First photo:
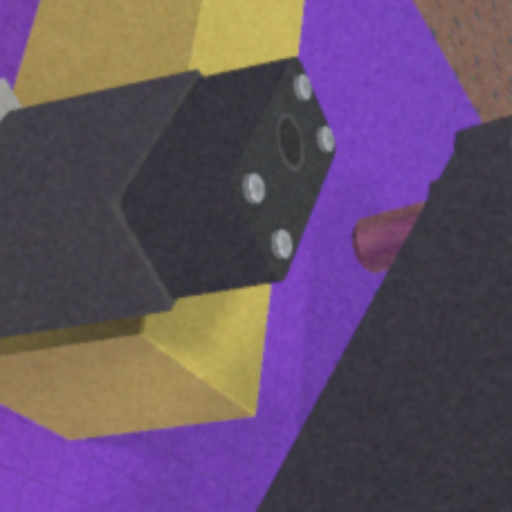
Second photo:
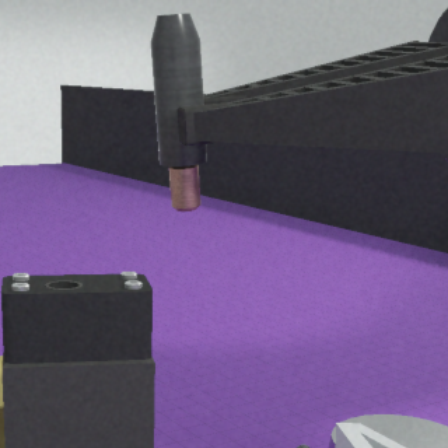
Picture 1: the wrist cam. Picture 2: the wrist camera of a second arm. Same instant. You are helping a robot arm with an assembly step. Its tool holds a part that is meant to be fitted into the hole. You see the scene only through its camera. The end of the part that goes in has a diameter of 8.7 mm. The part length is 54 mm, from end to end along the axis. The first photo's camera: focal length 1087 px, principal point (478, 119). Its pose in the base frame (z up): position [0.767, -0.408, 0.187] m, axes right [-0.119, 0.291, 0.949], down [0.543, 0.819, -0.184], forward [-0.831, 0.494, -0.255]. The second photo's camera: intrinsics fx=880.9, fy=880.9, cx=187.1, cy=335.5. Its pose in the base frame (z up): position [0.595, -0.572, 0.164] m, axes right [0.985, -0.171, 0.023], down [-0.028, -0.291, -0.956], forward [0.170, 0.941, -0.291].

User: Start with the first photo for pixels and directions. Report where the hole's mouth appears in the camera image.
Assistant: (290, 141)

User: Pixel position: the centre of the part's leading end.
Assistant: (359, 248)

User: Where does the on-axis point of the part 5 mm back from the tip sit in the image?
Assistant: (389, 239)

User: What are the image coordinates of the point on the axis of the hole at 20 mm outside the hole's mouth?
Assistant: (389, 122)

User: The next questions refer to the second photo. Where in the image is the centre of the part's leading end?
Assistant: (186, 209)

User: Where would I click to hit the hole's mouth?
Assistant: (63, 285)

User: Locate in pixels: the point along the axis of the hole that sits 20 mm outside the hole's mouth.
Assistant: (62, 218)

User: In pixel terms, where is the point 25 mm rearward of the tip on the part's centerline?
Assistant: (180, 123)

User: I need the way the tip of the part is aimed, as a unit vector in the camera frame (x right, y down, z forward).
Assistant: [0.06, 0.93, 0.35]

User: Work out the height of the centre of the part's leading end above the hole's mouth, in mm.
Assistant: 22

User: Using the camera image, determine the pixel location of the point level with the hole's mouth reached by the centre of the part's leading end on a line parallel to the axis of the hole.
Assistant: (184, 283)

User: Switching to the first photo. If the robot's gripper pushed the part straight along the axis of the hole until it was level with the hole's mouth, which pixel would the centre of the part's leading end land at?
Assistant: (230, 269)

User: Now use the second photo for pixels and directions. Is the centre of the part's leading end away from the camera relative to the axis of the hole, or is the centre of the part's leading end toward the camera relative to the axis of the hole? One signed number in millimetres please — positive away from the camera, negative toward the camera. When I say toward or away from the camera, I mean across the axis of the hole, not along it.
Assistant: +4

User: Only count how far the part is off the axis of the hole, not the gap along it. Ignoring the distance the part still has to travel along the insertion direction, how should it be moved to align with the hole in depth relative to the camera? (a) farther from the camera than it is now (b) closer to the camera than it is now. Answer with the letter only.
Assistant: b

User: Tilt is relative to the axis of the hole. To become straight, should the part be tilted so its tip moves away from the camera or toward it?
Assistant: It should be tilted so its tip moves toward the camera.

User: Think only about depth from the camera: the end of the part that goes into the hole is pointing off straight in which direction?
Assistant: Away from the camera

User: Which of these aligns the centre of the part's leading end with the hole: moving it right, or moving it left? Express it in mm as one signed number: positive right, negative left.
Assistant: -36

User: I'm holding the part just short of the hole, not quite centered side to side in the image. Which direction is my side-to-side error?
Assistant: Rightward.

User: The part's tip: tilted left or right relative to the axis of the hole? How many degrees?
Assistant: 5.2° right

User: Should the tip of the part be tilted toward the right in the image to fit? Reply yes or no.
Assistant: no
